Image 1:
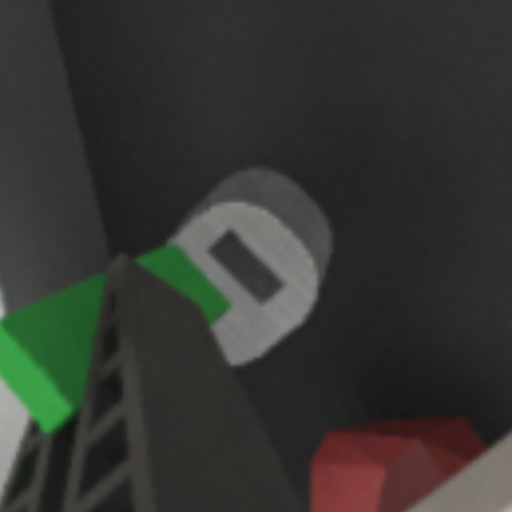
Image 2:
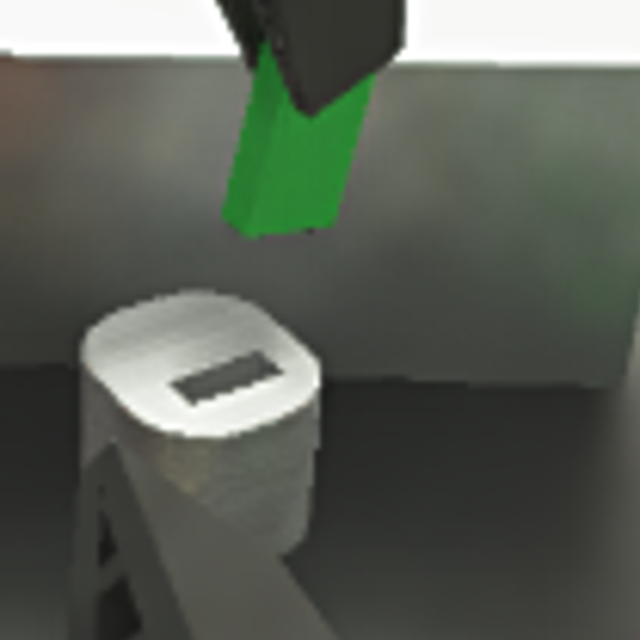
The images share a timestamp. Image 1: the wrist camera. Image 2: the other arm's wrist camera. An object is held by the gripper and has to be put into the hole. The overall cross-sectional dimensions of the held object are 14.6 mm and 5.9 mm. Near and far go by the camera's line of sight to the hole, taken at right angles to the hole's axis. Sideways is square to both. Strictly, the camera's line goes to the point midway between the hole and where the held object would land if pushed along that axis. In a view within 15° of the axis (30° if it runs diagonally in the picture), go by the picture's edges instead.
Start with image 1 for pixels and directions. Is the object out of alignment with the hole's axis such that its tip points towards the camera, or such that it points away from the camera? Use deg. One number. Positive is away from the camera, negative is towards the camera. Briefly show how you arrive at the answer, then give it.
Tip at (194, 284)
50 mm back along its center line: (49, 363)
If it were straight, that would be at (102, 428)
The difference has a component of 23.7 px towards the camera
At about 6.48 px/mm, that's 23.7 / 6.48 = 3.7 mm
Its tail end leans asin(3.7 / 50) = 4° that way, so its tip points away from the camera
Answer: 4

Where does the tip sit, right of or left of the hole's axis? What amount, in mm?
6.7 mm left

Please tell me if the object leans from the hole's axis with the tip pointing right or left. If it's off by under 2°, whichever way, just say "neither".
Right

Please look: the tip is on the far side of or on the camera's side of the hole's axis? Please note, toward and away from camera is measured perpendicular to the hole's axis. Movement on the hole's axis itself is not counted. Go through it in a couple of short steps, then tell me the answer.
Image 1: tip at (194, 284), hole at (246, 267)
Image 2: tip at (276, 223), hole at (225, 378)
Let g be the gap along the axis, d the offset away from image 1's camera, and s the offset to the right in image 1
s ≈ -6.7 mm
In image 1 it looks 6.7 mm out along the axis: 0.39 g + 0.92 d + 0.04 s = 6.7
In image 2 it looks 20.3 mm out along the axis: 0.82 g + 0.36 d - 0.44 s = 20.3
Solving: g = 21.9 mm, d = -1.7 mm
Answer: Camera's side
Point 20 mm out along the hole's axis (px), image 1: (225, 307)
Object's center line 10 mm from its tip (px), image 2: (295, 152)
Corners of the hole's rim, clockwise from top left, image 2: (165, 382), (259, 349), (285, 373), (190, 407)
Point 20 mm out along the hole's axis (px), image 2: (231, 251)
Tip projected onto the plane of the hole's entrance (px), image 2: (267, 362)
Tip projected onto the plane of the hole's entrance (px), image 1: (220, 242)

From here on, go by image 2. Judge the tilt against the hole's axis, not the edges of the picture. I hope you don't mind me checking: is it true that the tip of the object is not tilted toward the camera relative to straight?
No

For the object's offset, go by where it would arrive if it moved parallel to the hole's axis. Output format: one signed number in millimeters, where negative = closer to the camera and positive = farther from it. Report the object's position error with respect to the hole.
4.0

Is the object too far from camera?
Yes
